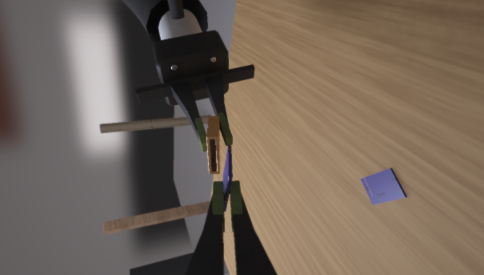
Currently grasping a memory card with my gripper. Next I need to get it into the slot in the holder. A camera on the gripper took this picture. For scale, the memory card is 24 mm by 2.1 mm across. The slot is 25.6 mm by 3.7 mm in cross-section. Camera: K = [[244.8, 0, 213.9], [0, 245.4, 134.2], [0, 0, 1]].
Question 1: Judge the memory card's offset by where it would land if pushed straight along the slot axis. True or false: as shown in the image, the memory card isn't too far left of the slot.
True

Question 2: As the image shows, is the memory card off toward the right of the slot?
Yes

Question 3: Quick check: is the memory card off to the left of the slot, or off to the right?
It's off to the right.

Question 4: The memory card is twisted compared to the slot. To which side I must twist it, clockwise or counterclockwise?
Counterclockwise

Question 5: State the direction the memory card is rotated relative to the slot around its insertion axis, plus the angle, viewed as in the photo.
clockwise, 9°

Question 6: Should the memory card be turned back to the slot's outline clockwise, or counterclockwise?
counterclockwise

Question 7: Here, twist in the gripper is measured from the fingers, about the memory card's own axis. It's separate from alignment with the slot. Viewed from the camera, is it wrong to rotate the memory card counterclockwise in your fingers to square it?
No

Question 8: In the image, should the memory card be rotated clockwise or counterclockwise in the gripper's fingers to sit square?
counterclockwise

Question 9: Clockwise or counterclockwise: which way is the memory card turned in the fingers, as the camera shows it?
clockwise
